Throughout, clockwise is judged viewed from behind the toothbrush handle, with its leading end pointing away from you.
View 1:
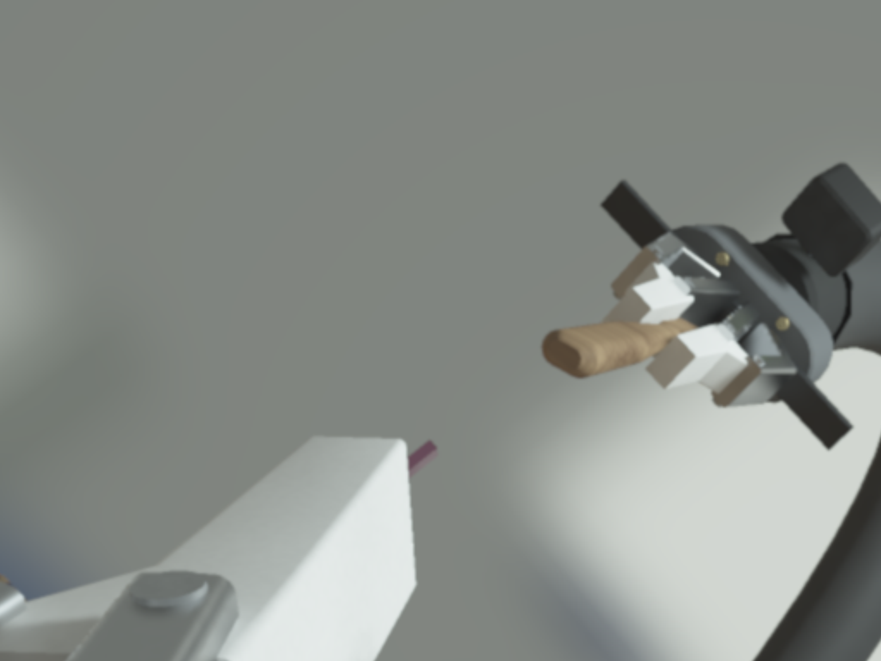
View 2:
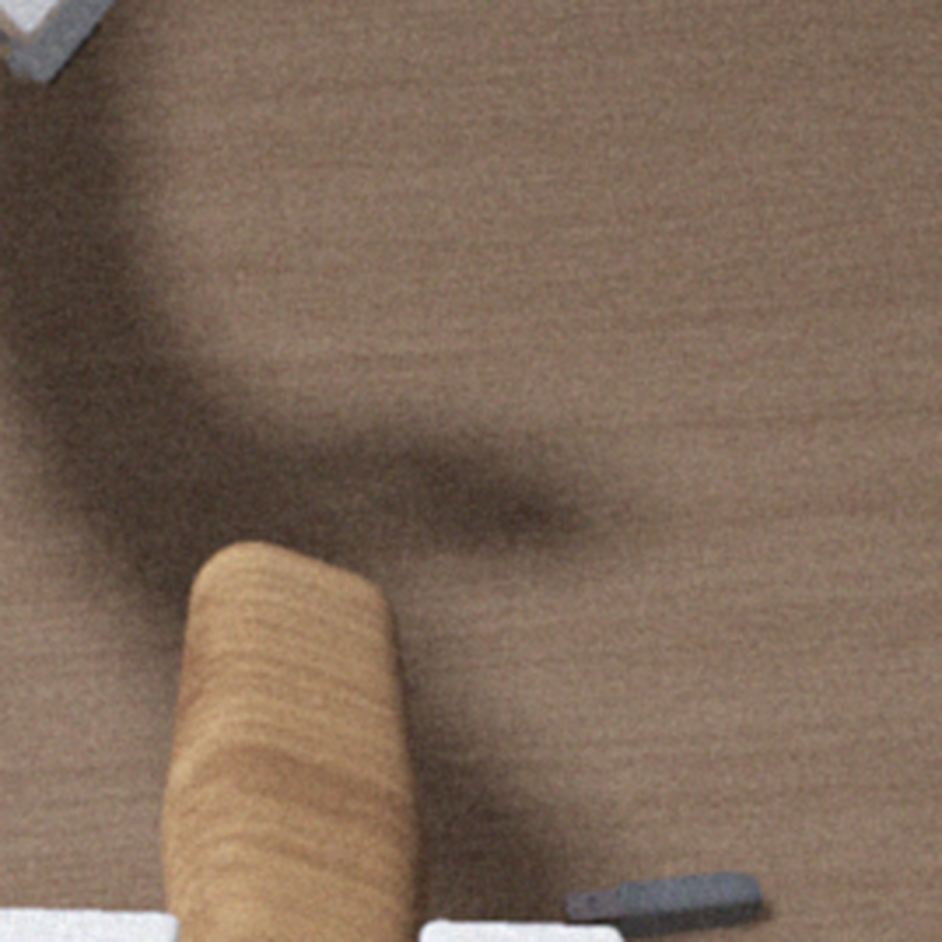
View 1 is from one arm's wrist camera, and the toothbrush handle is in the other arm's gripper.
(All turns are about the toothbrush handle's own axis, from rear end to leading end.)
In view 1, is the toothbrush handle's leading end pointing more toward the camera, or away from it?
Toward
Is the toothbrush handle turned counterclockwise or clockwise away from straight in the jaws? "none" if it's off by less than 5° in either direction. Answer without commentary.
Clockwise
